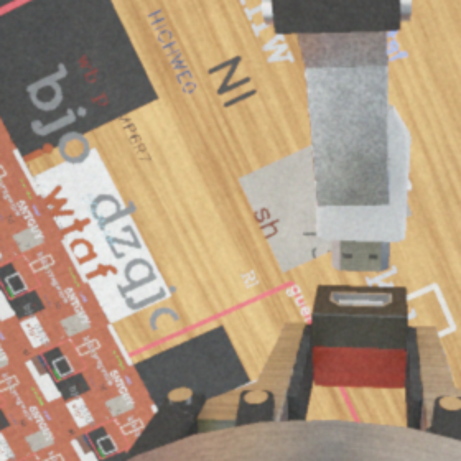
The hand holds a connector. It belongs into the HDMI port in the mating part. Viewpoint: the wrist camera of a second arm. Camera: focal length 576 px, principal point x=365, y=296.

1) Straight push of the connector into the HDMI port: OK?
Yes. It's lined up and straight, so guide it straight in.
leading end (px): x=360, y=267
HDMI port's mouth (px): x=360, y=299
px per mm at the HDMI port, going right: 3.9
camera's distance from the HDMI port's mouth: 14.6 cm
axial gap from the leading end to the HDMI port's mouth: 9 mm
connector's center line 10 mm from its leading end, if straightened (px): x=361, y=230
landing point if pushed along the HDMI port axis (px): x=360, y=299
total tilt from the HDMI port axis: 0°
